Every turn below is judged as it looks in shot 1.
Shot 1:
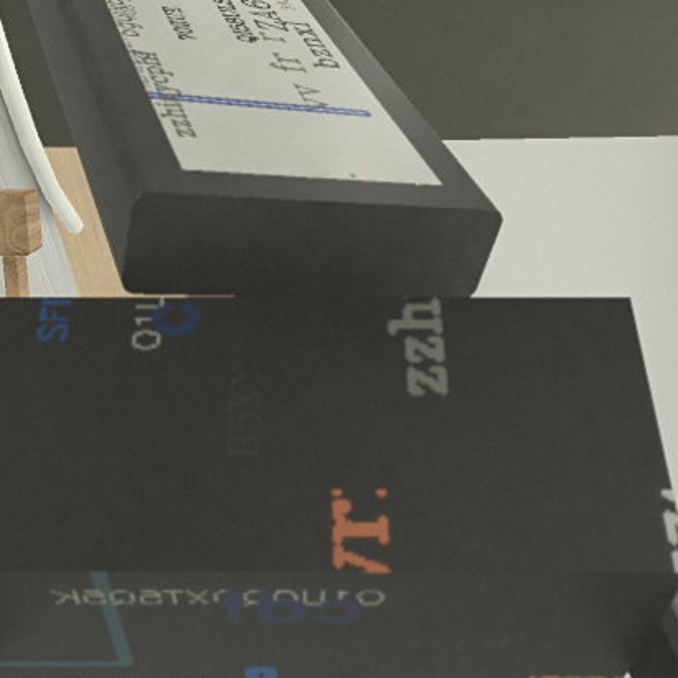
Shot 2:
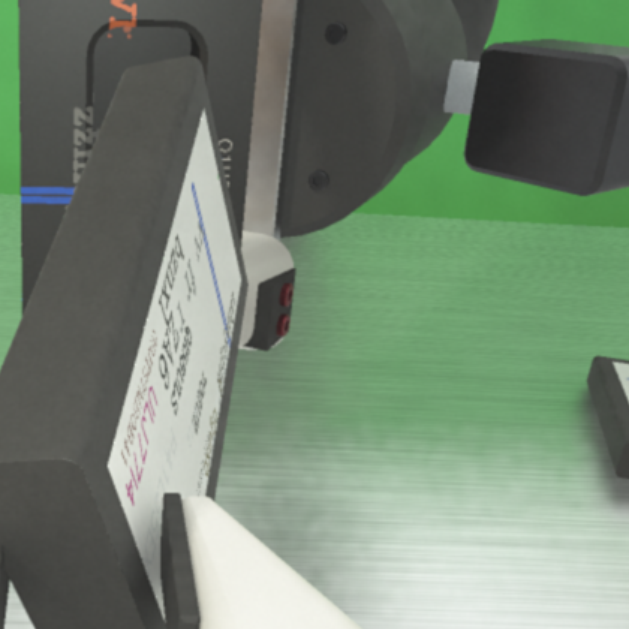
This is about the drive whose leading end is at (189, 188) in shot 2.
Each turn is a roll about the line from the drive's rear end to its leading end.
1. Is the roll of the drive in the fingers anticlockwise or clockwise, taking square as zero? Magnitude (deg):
17° clockwise
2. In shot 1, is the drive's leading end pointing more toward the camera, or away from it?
Toward
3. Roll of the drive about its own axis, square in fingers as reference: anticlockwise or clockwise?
Clockwise
